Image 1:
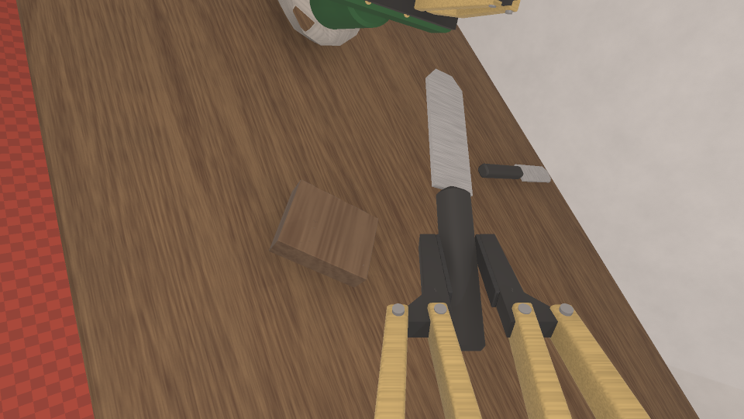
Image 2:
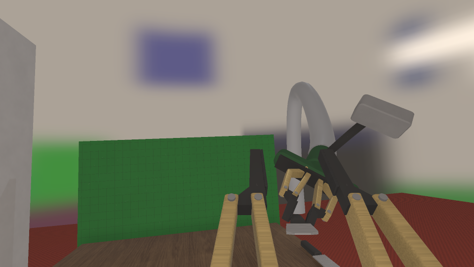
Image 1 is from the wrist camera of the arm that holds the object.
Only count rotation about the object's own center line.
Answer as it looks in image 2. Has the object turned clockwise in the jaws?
no

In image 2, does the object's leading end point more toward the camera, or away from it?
toward

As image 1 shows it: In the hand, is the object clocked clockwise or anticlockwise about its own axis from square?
clockwise
